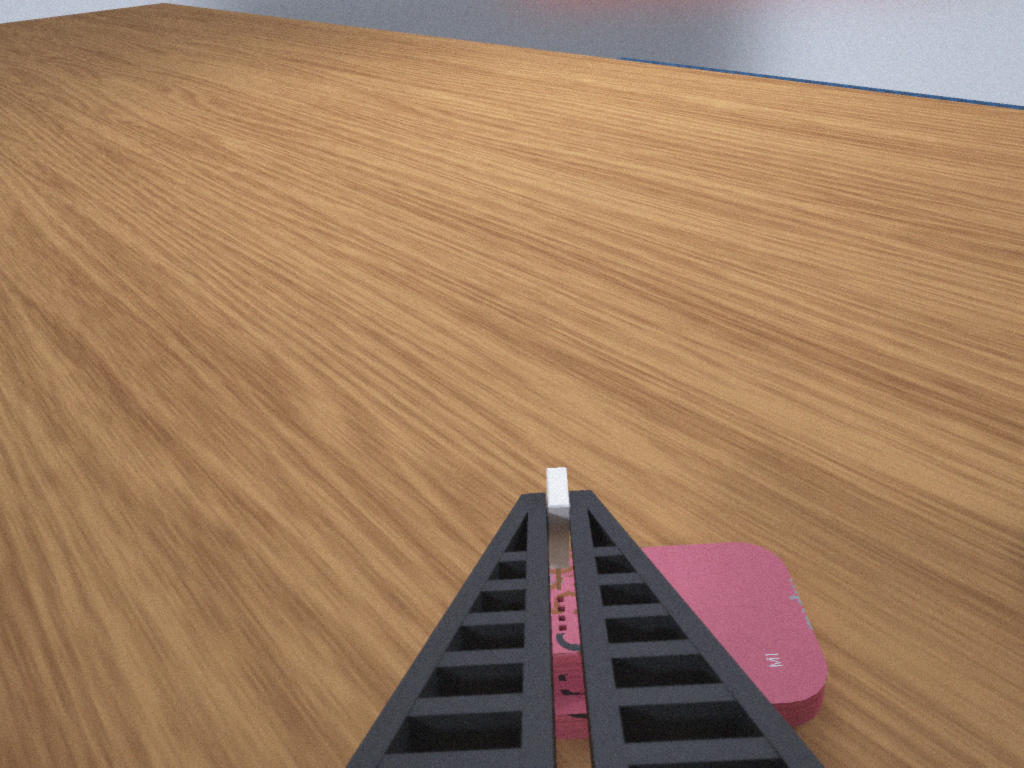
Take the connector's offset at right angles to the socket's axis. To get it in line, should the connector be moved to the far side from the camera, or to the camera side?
To the far side from the camera, 4.4 mm.
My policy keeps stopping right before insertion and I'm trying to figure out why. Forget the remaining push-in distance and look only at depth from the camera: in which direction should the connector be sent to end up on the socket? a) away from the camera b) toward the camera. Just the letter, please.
a
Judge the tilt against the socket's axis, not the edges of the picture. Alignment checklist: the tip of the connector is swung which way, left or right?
left
